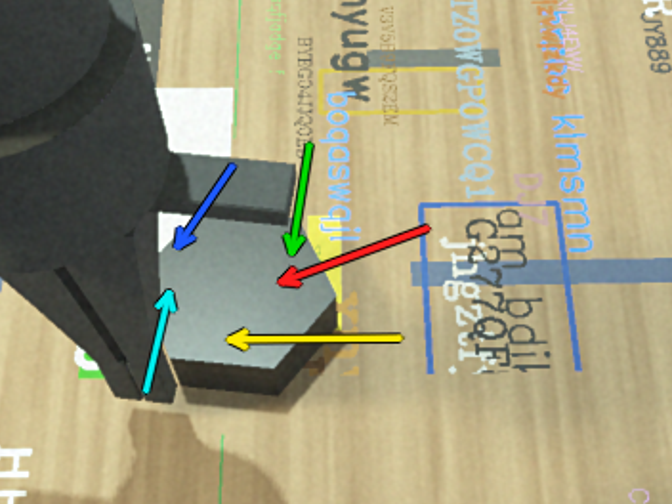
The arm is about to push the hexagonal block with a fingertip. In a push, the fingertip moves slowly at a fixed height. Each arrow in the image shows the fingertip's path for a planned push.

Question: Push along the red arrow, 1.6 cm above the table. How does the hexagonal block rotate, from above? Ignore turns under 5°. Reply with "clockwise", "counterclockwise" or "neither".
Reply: neither

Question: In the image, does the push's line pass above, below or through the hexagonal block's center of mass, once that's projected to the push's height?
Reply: Through it

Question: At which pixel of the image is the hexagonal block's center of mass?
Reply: (239, 301)

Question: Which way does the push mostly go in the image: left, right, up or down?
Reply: left

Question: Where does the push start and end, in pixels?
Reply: From (427, 228) to (281, 281)
